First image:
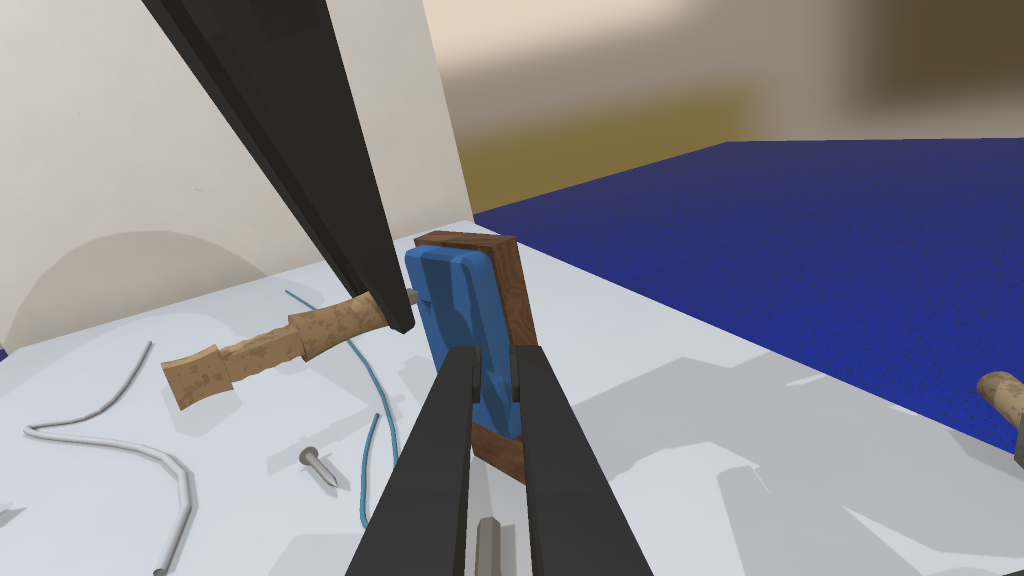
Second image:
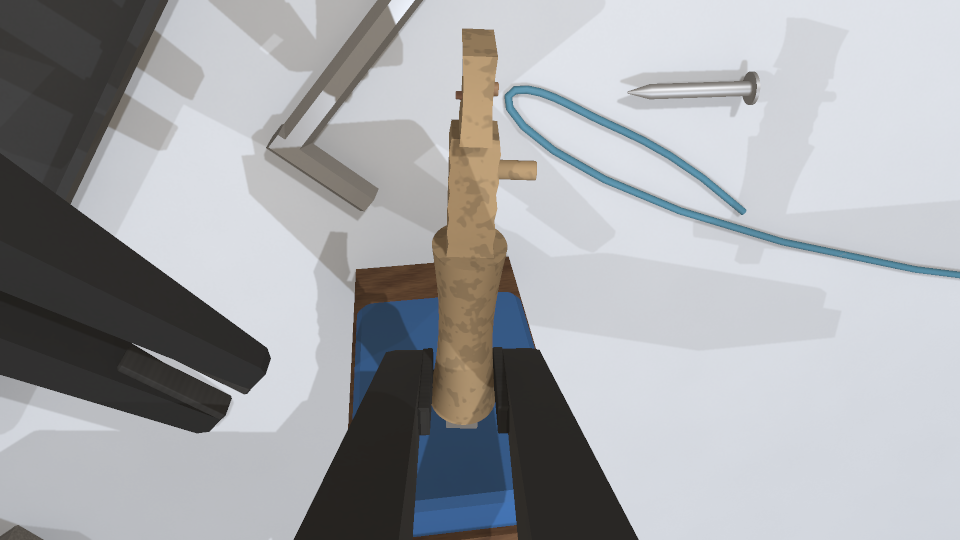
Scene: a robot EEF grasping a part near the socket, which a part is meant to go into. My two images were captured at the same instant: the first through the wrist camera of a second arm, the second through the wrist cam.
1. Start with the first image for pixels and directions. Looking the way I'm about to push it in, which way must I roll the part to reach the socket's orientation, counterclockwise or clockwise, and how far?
Counterclockwise, 5°.
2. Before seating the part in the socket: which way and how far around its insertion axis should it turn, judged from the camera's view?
counterclockwise 5°
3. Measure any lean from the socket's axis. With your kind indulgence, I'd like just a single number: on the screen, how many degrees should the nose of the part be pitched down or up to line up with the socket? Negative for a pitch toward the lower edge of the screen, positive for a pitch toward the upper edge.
+4°
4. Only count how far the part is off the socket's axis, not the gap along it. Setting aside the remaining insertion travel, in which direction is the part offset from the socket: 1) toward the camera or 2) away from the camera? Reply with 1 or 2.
1
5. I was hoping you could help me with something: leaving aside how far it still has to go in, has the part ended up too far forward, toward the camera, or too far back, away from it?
forward
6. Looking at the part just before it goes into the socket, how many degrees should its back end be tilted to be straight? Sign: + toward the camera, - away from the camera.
+3°
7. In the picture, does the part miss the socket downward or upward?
It misses upward in the picture.
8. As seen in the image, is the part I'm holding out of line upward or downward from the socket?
upward
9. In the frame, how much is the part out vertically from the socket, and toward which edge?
5 mm, toward the top edge
